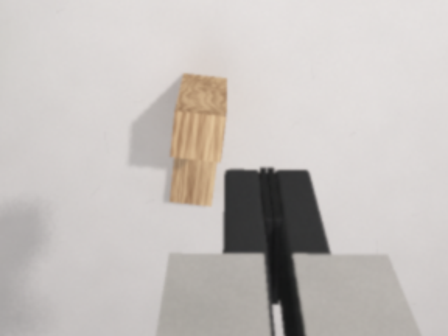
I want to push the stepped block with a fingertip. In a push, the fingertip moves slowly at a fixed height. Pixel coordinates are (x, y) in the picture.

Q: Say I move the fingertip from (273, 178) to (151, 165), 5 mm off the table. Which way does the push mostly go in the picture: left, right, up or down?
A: left

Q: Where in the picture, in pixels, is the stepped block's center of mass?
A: (199, 127)

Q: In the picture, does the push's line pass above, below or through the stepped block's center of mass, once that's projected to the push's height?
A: Below it

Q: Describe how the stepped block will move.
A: It slides, and turns clockwise by about 55° (seen from above).
